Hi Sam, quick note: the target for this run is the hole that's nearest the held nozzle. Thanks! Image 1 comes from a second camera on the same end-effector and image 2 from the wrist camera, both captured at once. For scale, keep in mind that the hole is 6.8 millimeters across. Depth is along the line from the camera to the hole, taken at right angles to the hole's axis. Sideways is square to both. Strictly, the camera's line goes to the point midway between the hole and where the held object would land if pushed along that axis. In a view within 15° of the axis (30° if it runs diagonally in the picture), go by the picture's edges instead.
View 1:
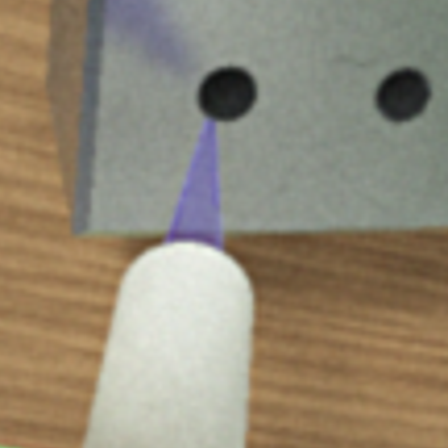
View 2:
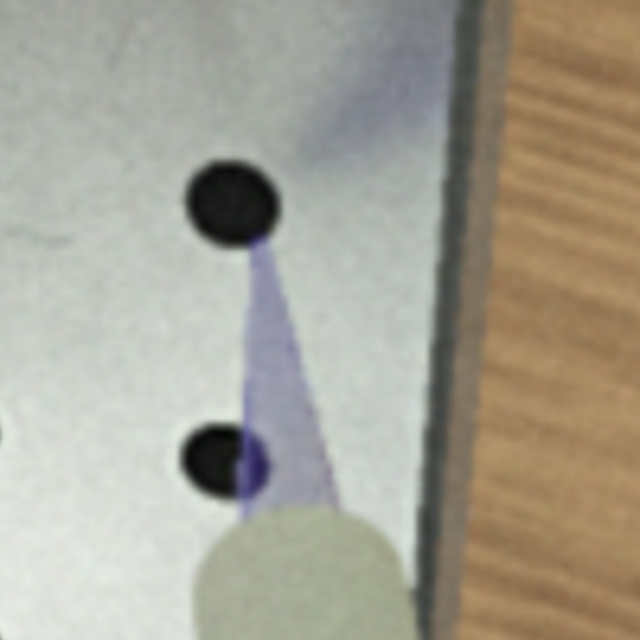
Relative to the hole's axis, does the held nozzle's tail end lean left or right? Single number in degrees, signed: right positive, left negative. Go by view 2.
+14
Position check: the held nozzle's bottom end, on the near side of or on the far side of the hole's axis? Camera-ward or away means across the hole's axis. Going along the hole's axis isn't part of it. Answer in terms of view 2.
near side
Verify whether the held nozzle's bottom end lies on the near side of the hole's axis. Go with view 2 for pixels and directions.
yes
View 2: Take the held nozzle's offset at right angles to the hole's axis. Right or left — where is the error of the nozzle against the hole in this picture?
Right
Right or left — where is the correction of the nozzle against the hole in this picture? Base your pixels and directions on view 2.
Left
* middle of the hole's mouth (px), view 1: (227,94)
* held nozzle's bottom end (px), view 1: (210,124)
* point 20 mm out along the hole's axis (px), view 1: (266,181)
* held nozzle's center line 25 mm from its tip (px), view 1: (195,233)
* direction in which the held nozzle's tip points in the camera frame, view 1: [0.12, -0.28, 0.95]
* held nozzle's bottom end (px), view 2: (260,245)
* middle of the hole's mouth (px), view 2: (232,205)
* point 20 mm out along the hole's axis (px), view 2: (167,338)
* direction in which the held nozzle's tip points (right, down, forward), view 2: [-0.12, -0.46, 0.88]
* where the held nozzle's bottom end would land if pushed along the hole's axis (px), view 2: (277,204)
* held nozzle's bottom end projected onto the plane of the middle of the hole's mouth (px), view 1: (199,97)
